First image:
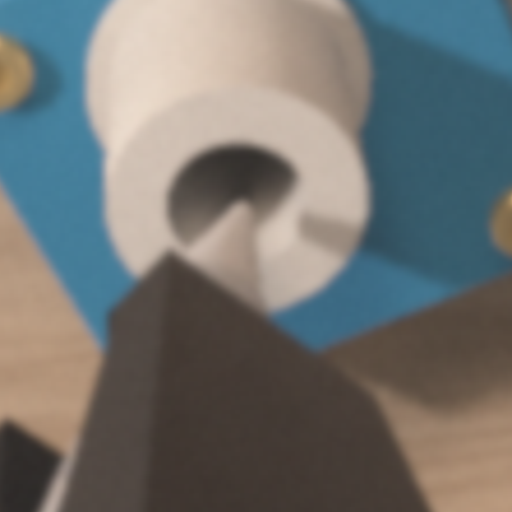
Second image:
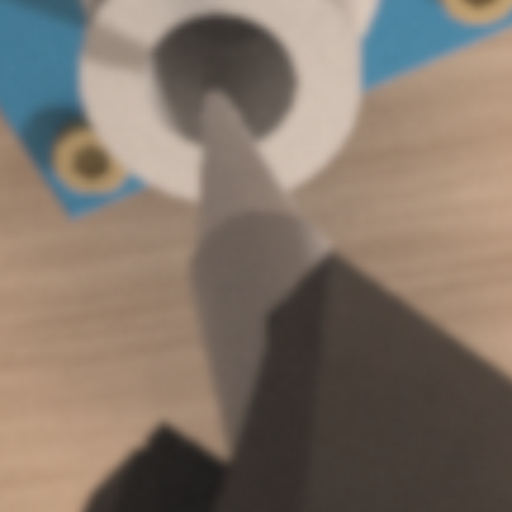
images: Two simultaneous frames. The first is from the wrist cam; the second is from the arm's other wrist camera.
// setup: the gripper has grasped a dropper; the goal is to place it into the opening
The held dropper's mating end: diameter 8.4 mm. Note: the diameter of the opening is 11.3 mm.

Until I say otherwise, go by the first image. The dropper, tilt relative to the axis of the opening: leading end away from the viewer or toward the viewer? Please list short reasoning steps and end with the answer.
Leading end at (243, 213)
10 mm back along its center line: (223, 266)
If it were straight, that would be at (248, 283)
The difference has a component of 16.7 px toward the viewer
At about 11.49 px/mm, that's 16.7 / 11.49 = 1.5 mm
Its tail end leans asin(1.5 / 10) = 9° that way, so its leading end points away from the viewer
=> away

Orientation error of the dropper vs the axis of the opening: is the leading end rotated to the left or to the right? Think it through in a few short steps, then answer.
Leading end at (243, 213)
10 mm back along its center line: (223, 266)
If it were straight, that would be at (248, 283)
The difference has a component of 23.3 px to the left
At about 13.49 px/mm, that's 23.3 / 13.49 = 1.7 mm
Its tail end leans asin(1.7 / 10) = 10° that way, so its leading end points to the right
=> right
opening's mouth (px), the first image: (236, 205)
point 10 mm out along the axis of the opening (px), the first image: (241, 274)
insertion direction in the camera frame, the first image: [-0.02, -0.61, 0.79]
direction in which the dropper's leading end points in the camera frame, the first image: [0.16, -0.49, 0.86]
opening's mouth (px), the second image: (221, 82)
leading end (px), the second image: (214, 100)
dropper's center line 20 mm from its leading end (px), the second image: (261, 272)
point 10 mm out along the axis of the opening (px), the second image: (216, 148)
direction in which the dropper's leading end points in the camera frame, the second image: [-0.20, -0.70, 0.69]
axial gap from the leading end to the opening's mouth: 1.9 mm
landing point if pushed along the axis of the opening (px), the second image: (215, 88)
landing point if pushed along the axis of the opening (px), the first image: (242, 200)
